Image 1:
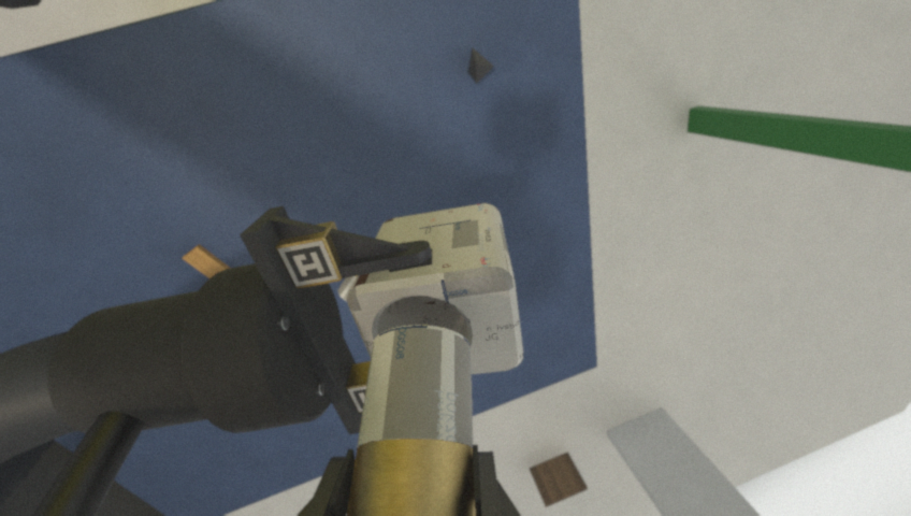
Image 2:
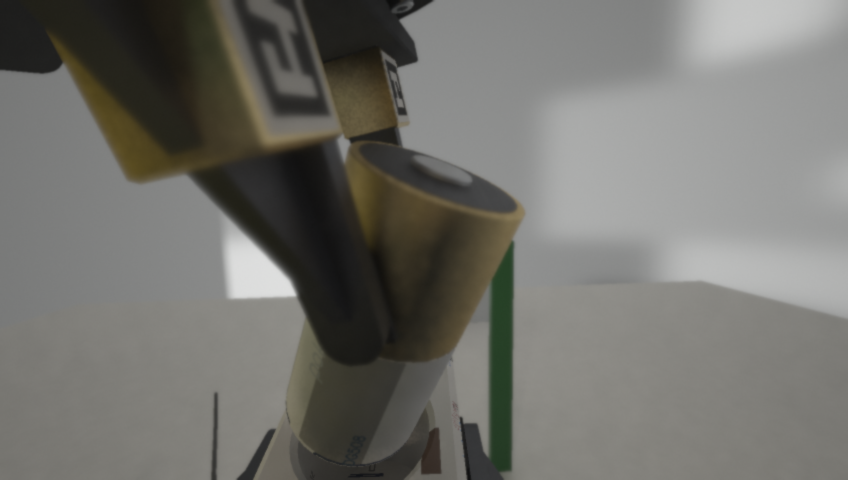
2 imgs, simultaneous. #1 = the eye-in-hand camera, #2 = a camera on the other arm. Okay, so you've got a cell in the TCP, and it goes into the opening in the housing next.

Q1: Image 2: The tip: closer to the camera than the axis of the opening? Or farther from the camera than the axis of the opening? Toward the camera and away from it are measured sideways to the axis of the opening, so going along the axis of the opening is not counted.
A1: Farther
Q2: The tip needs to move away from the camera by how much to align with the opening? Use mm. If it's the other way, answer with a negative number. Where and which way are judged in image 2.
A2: -1.8
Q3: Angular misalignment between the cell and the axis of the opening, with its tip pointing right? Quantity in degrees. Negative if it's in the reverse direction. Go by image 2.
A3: -20
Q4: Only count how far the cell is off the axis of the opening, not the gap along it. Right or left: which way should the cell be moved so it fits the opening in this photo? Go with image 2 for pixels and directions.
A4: right
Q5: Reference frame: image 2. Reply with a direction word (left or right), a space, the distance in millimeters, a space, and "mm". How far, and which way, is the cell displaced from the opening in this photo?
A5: left 1.5 mm
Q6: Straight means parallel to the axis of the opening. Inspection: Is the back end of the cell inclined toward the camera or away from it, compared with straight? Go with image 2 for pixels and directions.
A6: The back end is inclined 9° toward the camera.
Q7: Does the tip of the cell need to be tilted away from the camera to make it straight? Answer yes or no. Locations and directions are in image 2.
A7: no
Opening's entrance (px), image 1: (422, 335)
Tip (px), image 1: (422, 346)
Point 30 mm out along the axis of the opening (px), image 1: (410, 407)
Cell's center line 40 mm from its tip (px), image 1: (413, 485)
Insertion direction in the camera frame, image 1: [0.03, -0.50, 0.86]
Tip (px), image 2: (354, 398)
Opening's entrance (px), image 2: (364, 423)
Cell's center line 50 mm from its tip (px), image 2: (420, 227)
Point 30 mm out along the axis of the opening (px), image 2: (350, 329)
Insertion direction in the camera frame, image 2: [0.03, 0.92, 0.38]
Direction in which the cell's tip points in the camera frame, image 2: [-0.34, 0.85, 0.40]
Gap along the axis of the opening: 7.6 mm
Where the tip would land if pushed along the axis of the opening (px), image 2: (358, 419)
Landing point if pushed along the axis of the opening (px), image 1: (424, 331)
